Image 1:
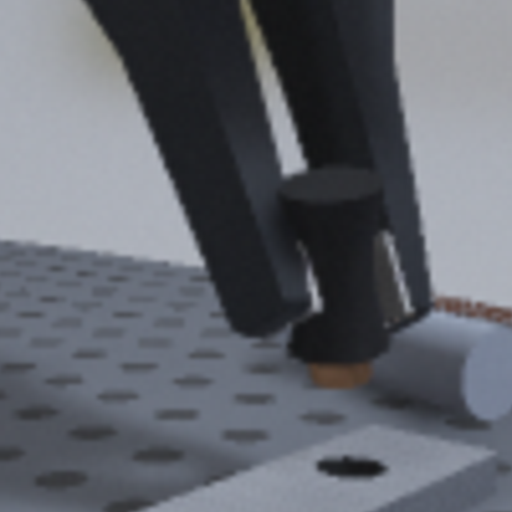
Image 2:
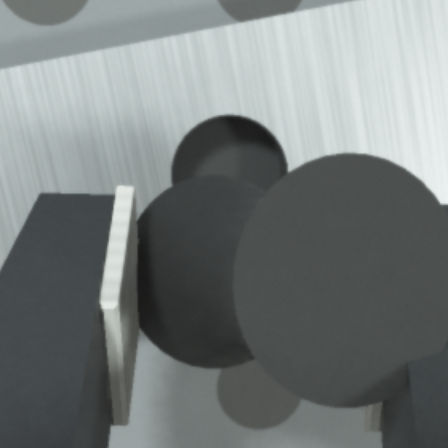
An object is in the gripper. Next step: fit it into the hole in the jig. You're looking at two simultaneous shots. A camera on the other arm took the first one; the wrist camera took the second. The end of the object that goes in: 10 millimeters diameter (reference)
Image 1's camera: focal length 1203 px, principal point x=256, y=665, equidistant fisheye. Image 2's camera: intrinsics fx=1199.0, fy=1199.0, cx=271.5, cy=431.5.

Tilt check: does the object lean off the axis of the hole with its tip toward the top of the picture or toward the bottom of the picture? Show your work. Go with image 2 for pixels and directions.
Tip at x=195, y=271
30 mm back along its center line: x=339, y=281
If it were straight, that would be at x=231, y=346
The difference has a component of 58.6 px toward the top of the picture
At about 15.37 px/mm, that's 58.6 / 15.37 = 3.8 mm
Its rear end leans asin(3.8 / 30) = 7° that way, so its tip points toward the bottom of the picture
So: down
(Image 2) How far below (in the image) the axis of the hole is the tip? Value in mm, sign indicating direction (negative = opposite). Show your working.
Tip at x=195, y=271, hole at x=230, y=175
Gap along the axis ≈ 12.7 mm
Pushed straight in, it lands at x=185, y=250
Its miss has a component of 74.6 px toward the bottom of the picture
Scale that way ≈ 10.42 px/mm
Offset = 74.6 / 10.42 = 7.2 mm
So: +7.2
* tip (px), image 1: x=340, y=375
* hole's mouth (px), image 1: x=351, y=467
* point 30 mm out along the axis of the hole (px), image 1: x=358, y=274
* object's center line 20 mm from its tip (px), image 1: x=334, y=258
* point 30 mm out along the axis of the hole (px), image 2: x=272, y=209
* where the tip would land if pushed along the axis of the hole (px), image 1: x=338, y=452
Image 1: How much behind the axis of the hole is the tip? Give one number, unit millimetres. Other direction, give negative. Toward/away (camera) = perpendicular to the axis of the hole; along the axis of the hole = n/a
+8.1
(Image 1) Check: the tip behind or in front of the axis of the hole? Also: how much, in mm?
behind, 8.1 mm
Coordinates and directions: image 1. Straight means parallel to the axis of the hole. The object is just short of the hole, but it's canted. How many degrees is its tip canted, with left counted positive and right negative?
-4°
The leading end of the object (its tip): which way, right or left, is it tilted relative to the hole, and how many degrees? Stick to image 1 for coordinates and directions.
Right, 4°
